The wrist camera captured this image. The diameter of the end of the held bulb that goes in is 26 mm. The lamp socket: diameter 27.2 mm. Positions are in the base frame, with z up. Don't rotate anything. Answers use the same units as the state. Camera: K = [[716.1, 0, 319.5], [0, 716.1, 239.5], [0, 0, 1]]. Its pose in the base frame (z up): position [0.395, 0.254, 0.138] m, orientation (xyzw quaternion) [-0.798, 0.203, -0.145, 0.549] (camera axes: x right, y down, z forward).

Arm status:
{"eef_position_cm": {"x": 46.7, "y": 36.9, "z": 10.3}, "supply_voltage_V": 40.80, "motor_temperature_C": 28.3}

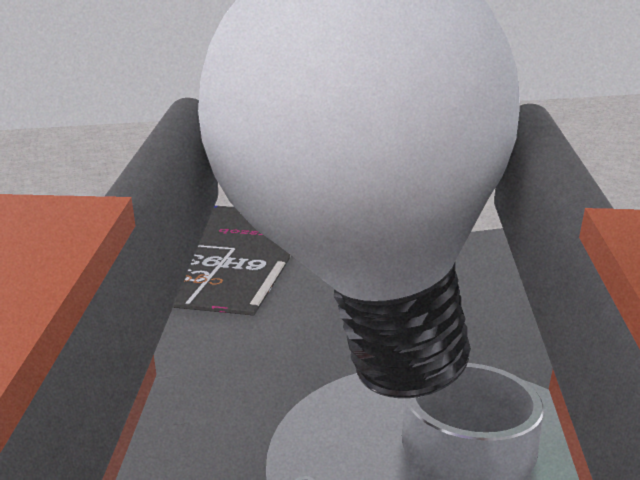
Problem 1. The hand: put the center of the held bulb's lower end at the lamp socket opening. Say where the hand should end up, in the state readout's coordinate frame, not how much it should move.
{"x": 48.4, "y": 36.7, "z": 9.0}

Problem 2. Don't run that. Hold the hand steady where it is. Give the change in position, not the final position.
{"x": 0.0, "y": 0.0, "z": 0.0}
